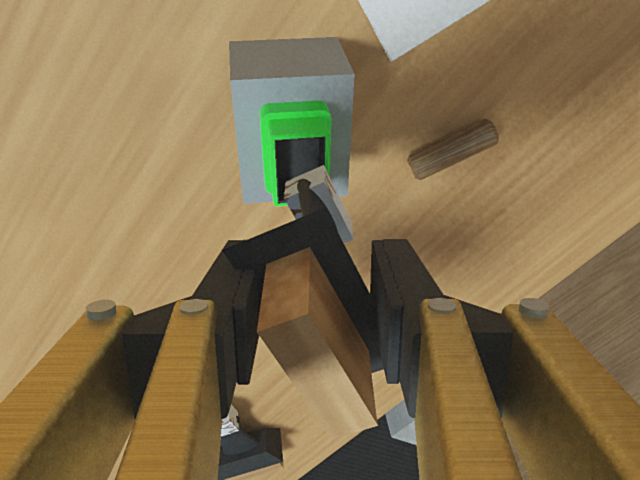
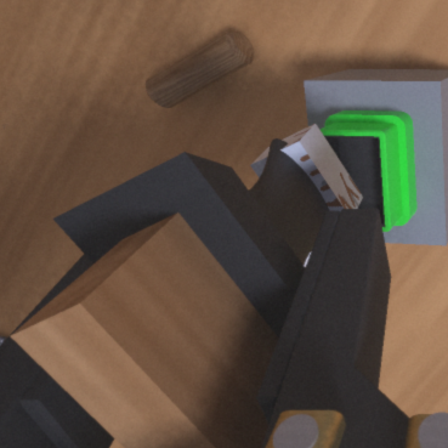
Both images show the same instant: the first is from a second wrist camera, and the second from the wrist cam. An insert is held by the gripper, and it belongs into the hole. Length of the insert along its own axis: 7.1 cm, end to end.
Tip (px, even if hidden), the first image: (319, 199)
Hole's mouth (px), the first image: (300, 171)
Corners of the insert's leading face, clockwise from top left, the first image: (287, 180), (323, 165), (349, 218), (315, 231)
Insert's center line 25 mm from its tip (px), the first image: (319, 245)
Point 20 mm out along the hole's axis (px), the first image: (308, 211)
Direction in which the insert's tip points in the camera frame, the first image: [-0.01, -0.53, 0.85]
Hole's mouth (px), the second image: (353, 181)
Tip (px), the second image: (318, 170)
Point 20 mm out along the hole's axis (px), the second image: (316, 208)
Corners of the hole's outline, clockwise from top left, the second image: (322, 137), (377, 138), (382, 224), (330, 222)
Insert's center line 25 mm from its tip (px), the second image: (280, 223)
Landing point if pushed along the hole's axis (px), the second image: (333, 161)
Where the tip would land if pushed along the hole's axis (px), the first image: (315, 184)
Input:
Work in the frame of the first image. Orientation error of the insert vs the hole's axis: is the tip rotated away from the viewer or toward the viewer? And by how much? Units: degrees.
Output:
10° away
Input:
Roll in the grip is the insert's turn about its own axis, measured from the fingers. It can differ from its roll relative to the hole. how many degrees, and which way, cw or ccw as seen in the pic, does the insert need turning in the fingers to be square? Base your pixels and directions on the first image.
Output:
25° cw
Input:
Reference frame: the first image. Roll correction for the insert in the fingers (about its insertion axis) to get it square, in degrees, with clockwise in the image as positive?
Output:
25°
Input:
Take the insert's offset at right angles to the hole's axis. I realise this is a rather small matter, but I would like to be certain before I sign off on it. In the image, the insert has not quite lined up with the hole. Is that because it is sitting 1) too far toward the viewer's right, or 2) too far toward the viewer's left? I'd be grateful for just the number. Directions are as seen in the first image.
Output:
1
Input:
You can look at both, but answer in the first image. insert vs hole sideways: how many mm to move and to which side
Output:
3.7 mm, left
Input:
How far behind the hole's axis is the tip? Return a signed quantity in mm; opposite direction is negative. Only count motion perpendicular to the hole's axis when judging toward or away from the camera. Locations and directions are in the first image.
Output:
5.7
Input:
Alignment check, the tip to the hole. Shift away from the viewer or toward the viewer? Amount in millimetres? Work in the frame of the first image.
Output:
5.7 mm toward
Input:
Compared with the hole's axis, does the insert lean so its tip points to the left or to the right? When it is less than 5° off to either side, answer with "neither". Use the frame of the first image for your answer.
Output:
Right
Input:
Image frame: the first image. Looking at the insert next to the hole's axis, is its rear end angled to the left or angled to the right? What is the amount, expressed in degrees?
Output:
6° left
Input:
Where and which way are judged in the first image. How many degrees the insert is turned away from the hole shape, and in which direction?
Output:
25° counterclockwise
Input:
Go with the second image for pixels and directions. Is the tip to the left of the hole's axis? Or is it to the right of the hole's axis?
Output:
Left
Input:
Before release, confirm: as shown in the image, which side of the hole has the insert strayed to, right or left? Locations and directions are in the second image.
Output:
Left
